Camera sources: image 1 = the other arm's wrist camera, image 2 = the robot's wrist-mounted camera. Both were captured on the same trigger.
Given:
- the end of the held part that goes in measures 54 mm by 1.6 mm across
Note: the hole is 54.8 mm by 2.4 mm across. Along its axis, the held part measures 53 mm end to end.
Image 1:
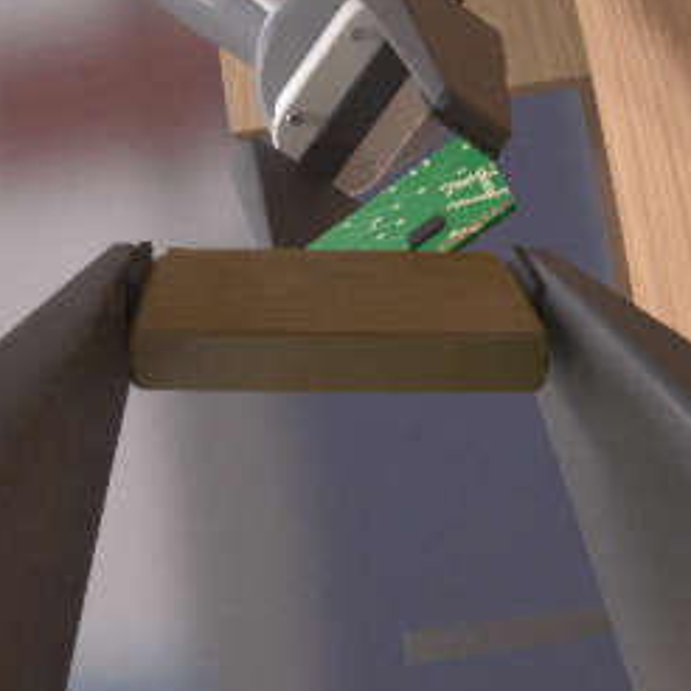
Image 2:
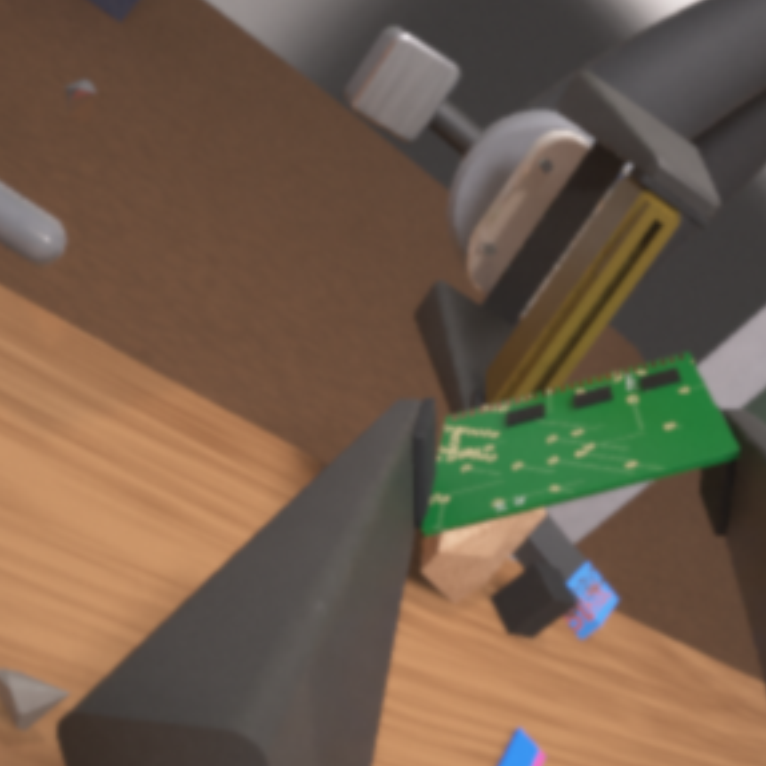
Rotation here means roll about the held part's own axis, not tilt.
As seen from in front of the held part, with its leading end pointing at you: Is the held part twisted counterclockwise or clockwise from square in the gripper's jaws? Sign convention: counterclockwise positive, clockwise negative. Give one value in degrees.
-17
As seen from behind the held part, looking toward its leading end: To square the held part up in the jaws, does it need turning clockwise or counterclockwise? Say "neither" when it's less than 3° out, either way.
clockwise
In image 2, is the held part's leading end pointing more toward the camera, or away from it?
away
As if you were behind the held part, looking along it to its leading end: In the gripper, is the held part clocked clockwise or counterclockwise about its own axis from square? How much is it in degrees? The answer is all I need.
17° counterclockwise
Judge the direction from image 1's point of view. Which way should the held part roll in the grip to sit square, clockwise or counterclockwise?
counterclockwise
